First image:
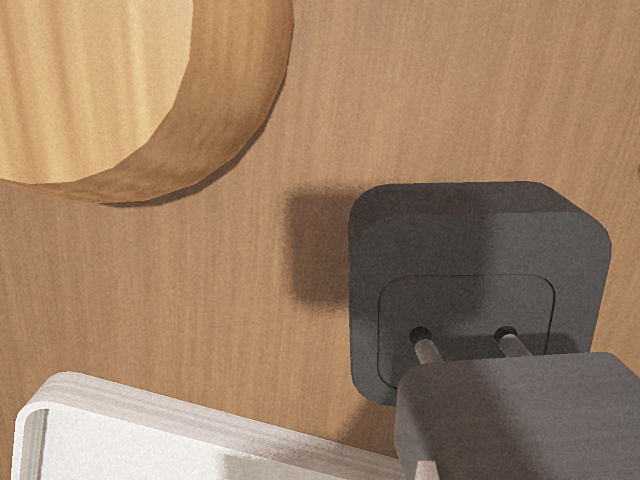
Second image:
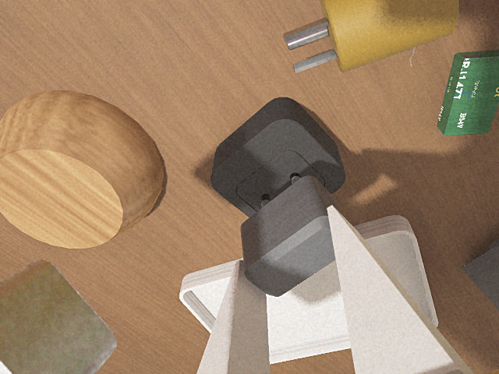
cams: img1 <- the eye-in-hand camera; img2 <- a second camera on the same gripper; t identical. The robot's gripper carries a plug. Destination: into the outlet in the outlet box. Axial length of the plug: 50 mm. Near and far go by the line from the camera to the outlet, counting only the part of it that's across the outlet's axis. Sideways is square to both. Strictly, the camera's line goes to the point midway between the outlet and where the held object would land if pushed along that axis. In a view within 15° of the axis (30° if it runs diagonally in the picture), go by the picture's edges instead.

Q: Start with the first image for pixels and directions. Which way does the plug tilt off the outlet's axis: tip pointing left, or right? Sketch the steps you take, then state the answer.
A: Tip at (465, 343)
30 mm back along its center line: (536, 451)
If it were straight, that would be at (511, 452)
The difference has a component of 24.4 px right
At about 6.37 px/mm, that's 24.4 / 6.37 = 3.8 mm
Its back end leans asin(3.8 / 30) = 7° that way, so its tip points left
So: left
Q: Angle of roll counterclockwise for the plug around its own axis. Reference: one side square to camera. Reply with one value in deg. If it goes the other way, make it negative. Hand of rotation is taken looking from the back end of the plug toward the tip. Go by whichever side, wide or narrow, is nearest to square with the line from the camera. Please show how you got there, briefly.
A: Across its tip, its midline runs from (414, 346) to (516, 340)
Square to the camera, that would run from (420, 370) to (512, 316)
So it's rolled about 34° clockwise
So: -34
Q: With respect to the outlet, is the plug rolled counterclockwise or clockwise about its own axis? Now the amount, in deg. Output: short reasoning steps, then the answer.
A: Across its tip, its midline runs from (414, 346) to (516, 340)
Matched to the outlet, that would run from (414, 348) to (516, 339)
So it's rolled about 2° clockwise
So: clockwise, 2 degrees
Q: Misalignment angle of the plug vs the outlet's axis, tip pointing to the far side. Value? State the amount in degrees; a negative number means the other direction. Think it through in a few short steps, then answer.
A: If it were straight, the plug would be seen about 37° from end-on
It's seen about 41° from end-on
Its back end leans 41 - 37 = 4° to the far side, so its tip points to the near side
So: -4
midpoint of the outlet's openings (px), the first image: (462, 335)
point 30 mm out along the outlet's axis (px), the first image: (505, 438)
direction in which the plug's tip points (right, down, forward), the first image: [-0.10, -0.39, 0.92]
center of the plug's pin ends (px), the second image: (280, 191)
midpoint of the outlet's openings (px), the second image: (280, 187)
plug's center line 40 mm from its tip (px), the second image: (295, 246)
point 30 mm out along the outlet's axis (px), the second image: (282, 230)
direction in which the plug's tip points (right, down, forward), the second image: [-0.08, -0.53, 0.84]
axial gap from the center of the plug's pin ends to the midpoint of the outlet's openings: 3.0 mm
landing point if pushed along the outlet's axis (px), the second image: (280, 187)
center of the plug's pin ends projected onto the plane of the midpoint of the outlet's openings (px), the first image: (462, 335)
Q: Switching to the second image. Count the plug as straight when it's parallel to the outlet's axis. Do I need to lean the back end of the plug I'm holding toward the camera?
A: No.
